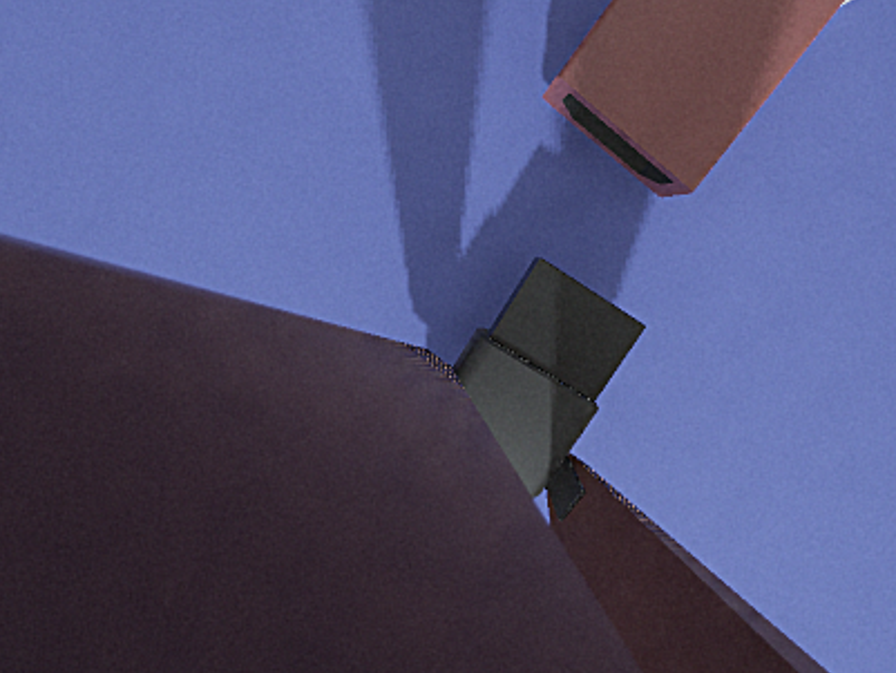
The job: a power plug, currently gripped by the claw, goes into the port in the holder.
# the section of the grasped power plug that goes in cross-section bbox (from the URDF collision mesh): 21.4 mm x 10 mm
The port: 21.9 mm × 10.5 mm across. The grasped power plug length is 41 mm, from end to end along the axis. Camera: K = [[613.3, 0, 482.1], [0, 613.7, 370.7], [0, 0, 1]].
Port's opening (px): (614, 142)
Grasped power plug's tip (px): (588, 289)
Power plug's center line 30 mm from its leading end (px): (495, 430)
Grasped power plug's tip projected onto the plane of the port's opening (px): (668, 187)
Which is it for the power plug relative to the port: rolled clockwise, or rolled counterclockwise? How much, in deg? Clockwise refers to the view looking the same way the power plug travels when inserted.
Counterclockwise, 1°
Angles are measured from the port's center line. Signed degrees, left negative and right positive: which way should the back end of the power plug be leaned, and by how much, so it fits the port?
-5°
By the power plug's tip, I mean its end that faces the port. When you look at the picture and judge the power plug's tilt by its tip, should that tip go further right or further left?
The tip should go further right.
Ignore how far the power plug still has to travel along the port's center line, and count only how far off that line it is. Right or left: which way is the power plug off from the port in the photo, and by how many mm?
Right, 11.6 mm
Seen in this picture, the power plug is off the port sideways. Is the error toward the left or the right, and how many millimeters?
Toward the right, 11.6 mm
